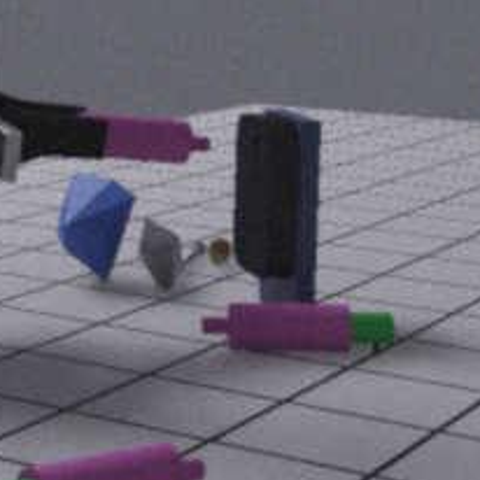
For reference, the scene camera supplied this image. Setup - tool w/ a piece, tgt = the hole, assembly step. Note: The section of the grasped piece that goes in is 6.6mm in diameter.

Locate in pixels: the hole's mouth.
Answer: (256, 144)
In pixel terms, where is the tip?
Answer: (207, 144)
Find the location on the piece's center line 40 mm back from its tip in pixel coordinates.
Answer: (116, 136)
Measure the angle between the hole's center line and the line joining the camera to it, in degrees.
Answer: 72°
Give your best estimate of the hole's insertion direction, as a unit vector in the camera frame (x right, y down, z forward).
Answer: [0.99, -0.01, 0.16]
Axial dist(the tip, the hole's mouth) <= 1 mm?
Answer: No
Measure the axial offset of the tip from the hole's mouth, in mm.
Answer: 20.7 mm
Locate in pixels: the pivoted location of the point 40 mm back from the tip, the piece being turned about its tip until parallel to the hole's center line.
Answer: (112, 145)
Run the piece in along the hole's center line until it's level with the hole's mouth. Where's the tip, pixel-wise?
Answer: (256, 144)
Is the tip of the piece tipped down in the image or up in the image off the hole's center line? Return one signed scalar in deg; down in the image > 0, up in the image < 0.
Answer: 5
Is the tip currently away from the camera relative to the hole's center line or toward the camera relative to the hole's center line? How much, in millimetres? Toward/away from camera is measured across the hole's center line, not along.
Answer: Hard to tell from this view: somewhere between 11.0 mm toward and 2.0 mm away. I'd look again from closer, or from another side.
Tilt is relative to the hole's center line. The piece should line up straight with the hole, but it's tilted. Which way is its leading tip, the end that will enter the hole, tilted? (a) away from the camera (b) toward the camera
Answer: a
